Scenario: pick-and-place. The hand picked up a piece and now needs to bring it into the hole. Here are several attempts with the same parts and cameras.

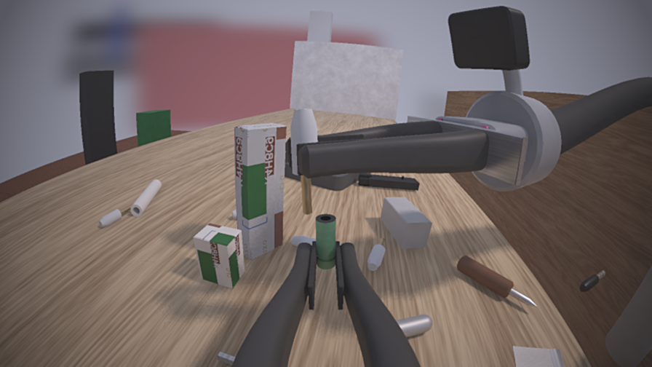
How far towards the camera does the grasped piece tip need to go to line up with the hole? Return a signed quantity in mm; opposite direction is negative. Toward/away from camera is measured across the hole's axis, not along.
-2.8
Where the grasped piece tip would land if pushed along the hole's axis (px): x=307, y=221
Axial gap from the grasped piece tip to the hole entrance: 3.9 mm

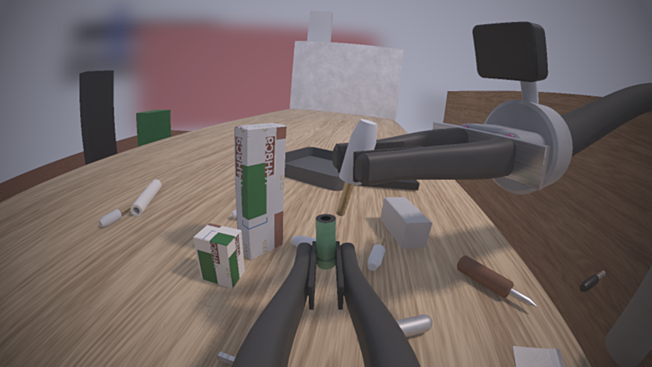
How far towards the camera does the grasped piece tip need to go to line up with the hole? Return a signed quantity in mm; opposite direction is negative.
+2.7
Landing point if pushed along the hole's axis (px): x=339, y=215
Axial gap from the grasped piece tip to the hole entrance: 0.5 mm

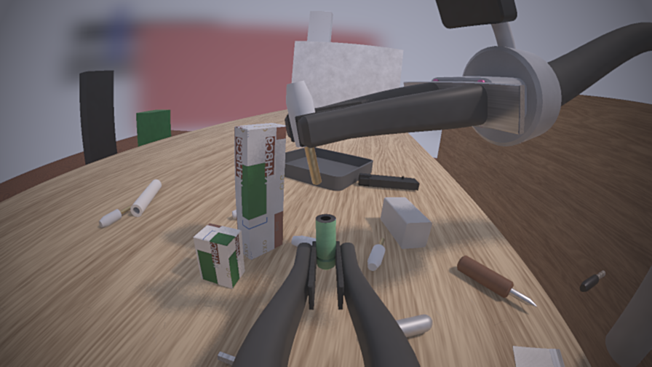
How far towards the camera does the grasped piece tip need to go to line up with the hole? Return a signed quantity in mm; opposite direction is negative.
+2.7
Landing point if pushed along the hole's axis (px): x=317, y=215
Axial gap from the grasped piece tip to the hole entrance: 15.3 mm

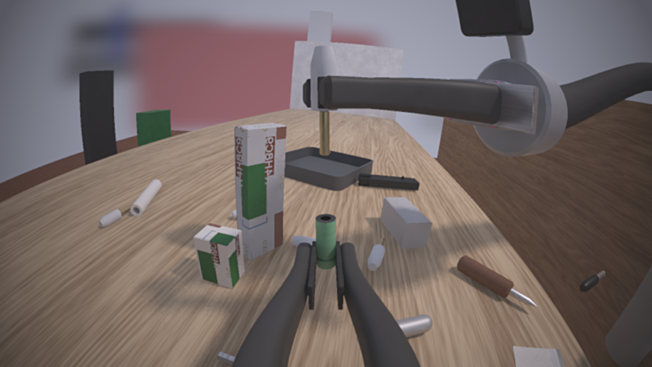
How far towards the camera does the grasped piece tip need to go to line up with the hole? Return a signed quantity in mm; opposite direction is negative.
0.0
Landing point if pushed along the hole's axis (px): x=325, y=218
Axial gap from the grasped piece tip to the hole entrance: 28.4 mm

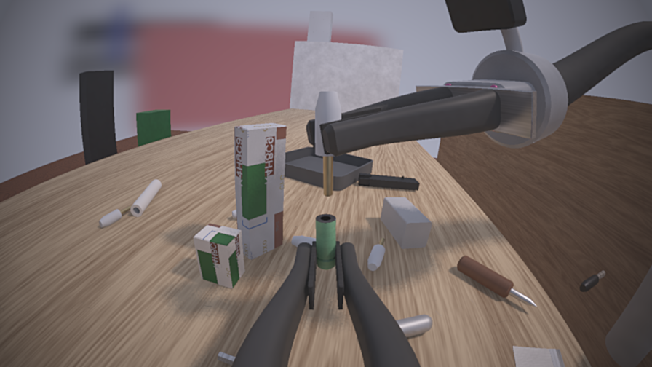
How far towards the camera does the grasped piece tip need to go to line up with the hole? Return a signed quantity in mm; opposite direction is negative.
+0.5
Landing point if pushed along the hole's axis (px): x=328, y=217
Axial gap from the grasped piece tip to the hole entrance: 10.6 mm

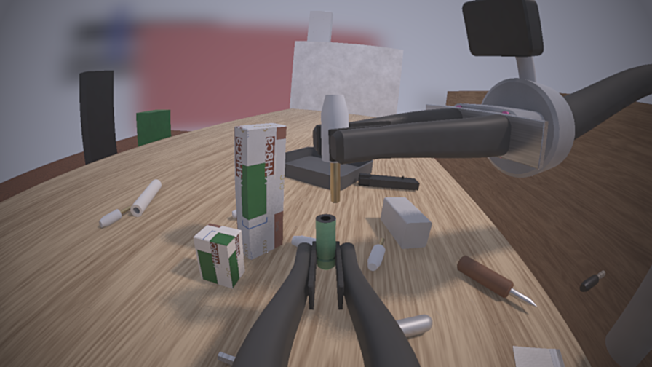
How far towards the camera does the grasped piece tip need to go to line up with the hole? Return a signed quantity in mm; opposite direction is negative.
-3.6
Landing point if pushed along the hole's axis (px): x=335, y=222
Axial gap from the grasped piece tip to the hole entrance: 9.3 mm

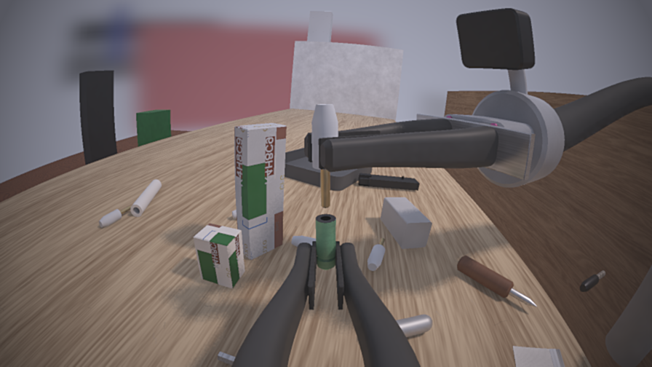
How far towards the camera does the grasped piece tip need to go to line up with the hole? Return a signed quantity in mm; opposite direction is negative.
0.0
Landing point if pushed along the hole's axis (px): x=325, y=218
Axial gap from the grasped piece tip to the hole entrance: 5.6 mm

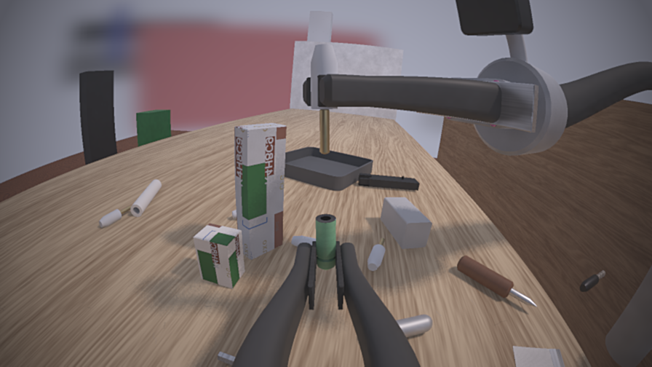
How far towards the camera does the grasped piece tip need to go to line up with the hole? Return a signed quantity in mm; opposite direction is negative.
+0.2
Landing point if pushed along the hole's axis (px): x=325, y=218
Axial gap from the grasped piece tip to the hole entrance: 29.1 mm
